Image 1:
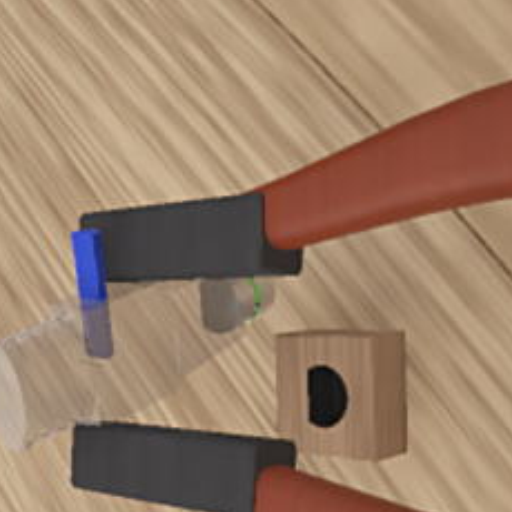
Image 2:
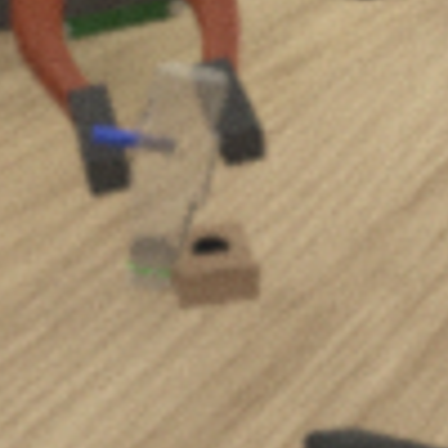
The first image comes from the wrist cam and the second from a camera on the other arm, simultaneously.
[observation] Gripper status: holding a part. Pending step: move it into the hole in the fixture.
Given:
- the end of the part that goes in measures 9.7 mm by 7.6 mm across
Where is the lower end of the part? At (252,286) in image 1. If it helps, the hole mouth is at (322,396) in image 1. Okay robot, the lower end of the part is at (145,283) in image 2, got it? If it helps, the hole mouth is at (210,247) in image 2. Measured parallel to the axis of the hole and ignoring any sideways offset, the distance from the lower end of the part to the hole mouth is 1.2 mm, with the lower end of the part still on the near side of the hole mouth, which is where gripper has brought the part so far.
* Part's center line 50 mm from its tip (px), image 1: (21,391)
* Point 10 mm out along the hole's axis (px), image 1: (282,404)
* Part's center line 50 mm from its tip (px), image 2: (189,84)
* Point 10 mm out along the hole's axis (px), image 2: (209,212)
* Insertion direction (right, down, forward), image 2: [0.03, 0.83, 0.56]
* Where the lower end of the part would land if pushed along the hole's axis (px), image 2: (146,287)
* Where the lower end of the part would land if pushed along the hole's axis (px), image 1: (257,285)
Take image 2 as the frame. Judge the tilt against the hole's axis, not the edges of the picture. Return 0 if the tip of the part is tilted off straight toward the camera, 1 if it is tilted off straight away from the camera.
0
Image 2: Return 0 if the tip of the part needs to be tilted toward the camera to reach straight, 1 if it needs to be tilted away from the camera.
1
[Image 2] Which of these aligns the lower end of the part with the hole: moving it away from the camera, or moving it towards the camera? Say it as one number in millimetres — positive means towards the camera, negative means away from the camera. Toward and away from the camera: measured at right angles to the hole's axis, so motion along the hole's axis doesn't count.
-15
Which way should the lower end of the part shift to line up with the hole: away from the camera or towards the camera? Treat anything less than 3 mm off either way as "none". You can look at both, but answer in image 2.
Away
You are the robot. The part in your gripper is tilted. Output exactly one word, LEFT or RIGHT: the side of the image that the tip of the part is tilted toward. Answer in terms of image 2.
LEFT
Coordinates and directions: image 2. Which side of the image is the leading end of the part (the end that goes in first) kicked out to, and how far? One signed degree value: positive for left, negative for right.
13°
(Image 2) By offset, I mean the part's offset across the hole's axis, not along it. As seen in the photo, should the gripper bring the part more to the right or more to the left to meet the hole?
It should bring it more to the right.
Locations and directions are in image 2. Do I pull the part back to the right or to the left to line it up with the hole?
right
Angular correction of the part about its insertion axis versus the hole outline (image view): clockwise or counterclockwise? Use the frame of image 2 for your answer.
counterclockwise
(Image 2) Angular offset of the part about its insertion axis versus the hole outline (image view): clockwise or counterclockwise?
clockwise
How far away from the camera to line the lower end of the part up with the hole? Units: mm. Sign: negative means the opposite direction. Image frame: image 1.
-10
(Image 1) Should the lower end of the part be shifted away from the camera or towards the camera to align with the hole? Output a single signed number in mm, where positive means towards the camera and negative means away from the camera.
10
